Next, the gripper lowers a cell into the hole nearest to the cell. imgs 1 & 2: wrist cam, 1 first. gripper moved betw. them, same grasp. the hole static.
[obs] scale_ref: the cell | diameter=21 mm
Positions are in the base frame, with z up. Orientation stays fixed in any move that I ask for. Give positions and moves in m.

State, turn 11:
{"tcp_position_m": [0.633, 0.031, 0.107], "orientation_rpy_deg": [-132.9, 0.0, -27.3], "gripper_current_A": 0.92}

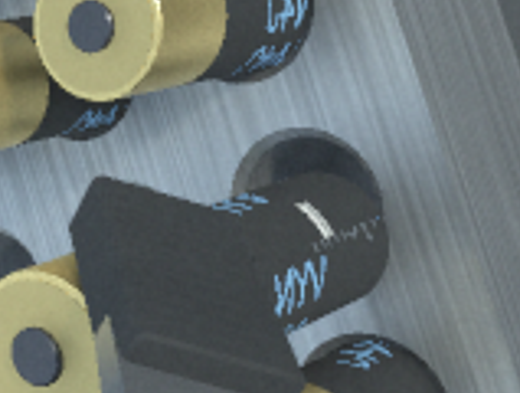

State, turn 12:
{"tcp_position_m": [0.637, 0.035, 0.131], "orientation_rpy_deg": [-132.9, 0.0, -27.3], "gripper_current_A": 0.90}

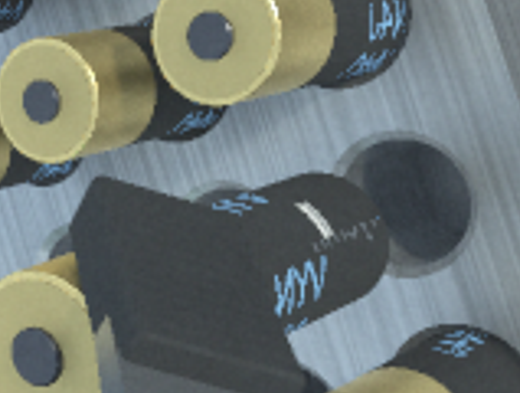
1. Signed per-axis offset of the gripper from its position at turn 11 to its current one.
[0.004, 0.004, 0.024]
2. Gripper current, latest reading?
0.90 A
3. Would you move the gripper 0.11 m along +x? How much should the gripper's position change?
[0.110, 0.000, 0.000]
